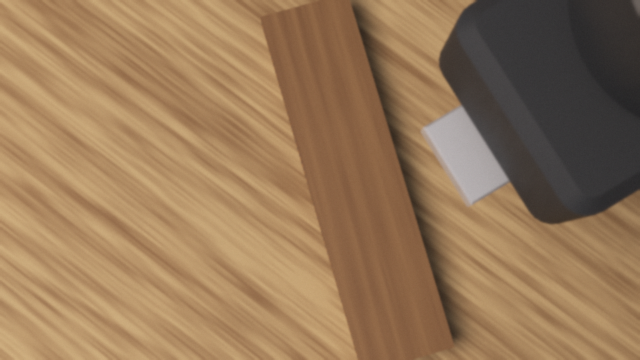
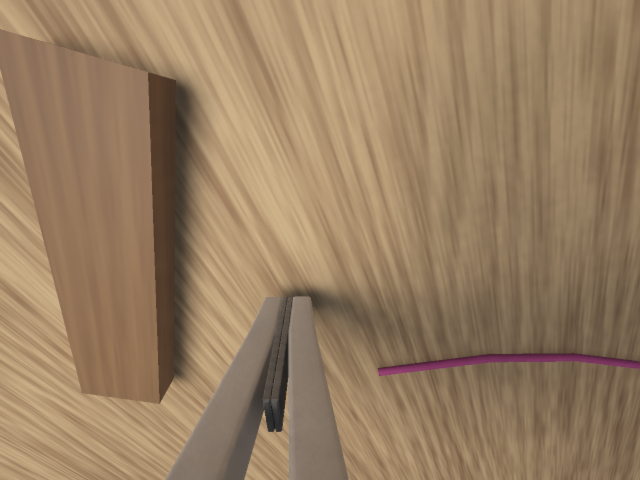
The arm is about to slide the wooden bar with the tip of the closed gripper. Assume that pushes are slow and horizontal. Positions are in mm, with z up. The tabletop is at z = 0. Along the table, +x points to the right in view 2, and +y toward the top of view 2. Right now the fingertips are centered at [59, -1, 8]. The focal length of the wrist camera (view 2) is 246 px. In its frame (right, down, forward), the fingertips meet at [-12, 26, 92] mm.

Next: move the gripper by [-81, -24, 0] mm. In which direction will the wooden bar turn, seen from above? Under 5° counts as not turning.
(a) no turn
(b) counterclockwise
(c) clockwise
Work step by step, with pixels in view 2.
The push goes from [288, 310] to [95, 357].
In view 2, it goes mostly left.
The center of mass is at [118, 272]. Projected to the push's height, it's at [114, 274].
The push's line passes below the center of mass.
Pushing left, below the center of mass, turns it clockwise.
Answer: c
